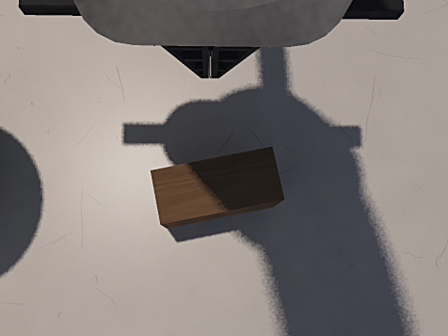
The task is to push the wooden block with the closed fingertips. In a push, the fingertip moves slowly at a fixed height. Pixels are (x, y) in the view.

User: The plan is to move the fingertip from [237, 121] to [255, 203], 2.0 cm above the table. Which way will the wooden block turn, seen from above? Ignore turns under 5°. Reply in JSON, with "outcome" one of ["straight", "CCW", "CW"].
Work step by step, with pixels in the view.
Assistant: In the view, it goes mostly down.
The center of mass is at [216, 190].
The push's line passes right of the center of mass.
Pushing down, right of the center of mass, turns it clockwise.
Answer: {"outcome": "CW"}
